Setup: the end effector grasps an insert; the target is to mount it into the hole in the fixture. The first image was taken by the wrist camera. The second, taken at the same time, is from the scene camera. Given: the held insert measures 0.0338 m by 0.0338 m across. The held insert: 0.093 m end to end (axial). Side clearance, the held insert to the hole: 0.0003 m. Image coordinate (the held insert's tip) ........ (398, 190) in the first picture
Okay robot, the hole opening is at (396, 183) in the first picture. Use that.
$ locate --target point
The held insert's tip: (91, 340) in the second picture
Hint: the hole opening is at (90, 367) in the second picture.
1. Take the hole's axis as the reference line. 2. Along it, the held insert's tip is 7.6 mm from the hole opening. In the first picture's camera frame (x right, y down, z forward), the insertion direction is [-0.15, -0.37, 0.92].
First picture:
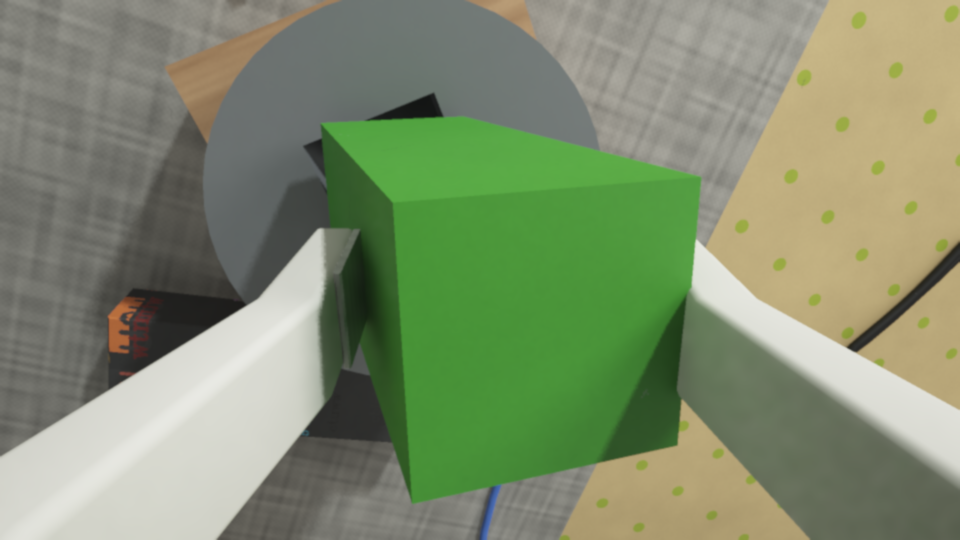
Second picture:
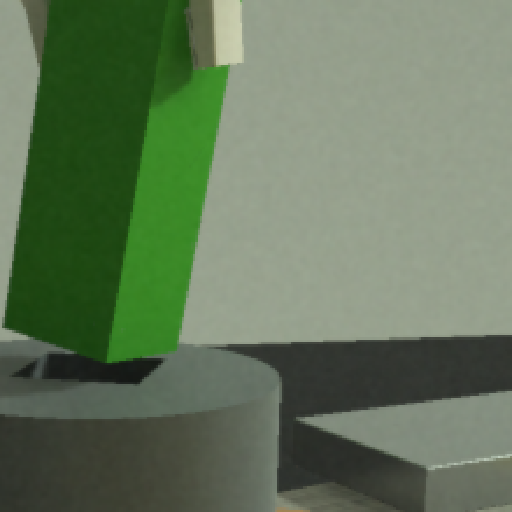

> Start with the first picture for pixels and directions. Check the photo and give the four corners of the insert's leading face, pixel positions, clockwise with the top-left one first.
(320, 123), (463, 116), (467, 250), (334, 264)
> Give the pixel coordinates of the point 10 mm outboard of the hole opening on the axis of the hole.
(397, 193)
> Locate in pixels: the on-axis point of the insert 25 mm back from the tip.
(420, 212)
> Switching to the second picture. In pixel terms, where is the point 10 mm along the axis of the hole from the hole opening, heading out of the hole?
(90, 330)
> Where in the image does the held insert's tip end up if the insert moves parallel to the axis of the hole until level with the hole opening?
(91, 367)
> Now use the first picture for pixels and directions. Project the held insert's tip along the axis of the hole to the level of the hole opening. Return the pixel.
(397, 183)
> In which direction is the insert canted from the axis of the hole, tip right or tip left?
left
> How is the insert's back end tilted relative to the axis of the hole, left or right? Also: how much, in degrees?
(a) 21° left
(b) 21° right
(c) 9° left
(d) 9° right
d
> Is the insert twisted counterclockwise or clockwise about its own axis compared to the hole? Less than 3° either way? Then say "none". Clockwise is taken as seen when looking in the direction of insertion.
clockwise
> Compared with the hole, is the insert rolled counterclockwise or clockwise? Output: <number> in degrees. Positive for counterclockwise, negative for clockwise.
-20
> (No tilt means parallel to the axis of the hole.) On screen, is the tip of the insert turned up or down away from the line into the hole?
down
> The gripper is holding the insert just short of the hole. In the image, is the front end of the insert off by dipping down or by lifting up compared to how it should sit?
down
